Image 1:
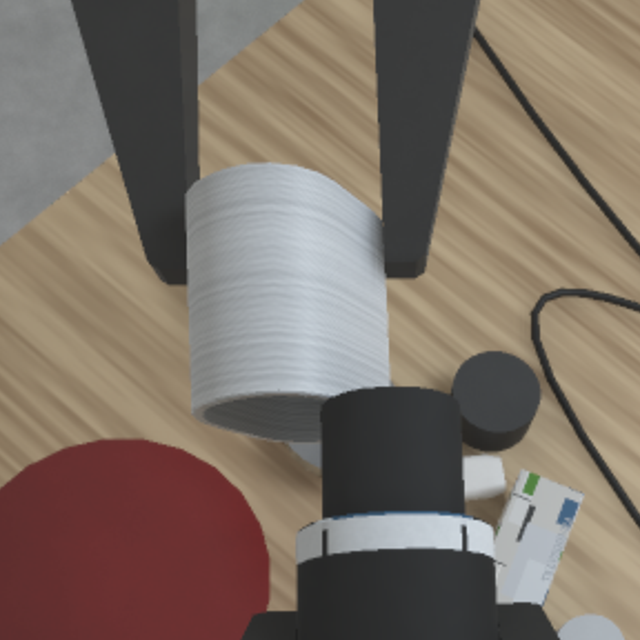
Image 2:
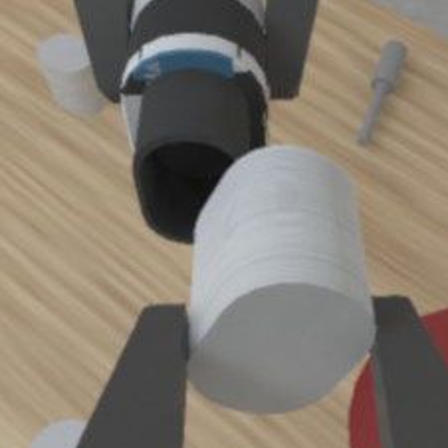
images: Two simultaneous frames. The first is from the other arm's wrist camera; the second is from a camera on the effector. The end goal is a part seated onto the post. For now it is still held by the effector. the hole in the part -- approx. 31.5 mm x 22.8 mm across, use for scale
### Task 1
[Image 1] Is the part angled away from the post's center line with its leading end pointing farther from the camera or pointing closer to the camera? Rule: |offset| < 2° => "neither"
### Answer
farther

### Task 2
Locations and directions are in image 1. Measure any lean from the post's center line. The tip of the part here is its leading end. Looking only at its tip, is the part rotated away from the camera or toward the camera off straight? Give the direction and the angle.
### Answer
Away from the camera, 5°

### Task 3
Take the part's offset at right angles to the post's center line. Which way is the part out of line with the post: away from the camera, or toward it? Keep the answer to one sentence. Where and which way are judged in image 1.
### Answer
It is out of line away from the camera.

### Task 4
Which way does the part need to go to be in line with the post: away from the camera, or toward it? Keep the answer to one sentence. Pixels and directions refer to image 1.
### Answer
It needs to go toward the camera.

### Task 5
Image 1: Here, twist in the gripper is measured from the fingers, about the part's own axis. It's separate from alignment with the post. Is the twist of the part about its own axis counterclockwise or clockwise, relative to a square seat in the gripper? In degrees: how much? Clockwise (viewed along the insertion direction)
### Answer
clockwise, 30°

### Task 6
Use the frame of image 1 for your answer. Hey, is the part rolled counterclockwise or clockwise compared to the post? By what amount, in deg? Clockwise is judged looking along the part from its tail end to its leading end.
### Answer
clockwise, 30°

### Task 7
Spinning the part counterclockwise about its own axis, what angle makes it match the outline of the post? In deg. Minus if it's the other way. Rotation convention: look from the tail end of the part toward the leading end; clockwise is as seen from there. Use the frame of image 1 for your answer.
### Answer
+30

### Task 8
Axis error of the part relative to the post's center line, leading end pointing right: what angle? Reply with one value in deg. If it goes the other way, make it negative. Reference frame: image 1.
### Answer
+1
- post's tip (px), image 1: (391, 421)
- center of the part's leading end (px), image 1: (296, 421)
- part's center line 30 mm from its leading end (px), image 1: (289, 241)
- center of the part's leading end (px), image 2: (274, 216)
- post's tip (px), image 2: (193, 193)
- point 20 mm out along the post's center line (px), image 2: (187, 276)
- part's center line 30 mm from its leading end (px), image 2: (278, 336)
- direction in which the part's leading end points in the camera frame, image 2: [-0.06, -0.71, 0.70]
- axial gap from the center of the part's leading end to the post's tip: 2.1 mm
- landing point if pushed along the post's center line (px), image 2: (274, 208)
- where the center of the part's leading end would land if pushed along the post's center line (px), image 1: (296, 434)

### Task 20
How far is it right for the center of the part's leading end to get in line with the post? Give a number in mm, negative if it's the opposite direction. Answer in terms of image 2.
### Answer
-15.7

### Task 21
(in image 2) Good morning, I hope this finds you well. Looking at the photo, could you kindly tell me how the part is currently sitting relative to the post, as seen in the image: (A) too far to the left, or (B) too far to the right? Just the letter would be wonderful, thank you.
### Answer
B
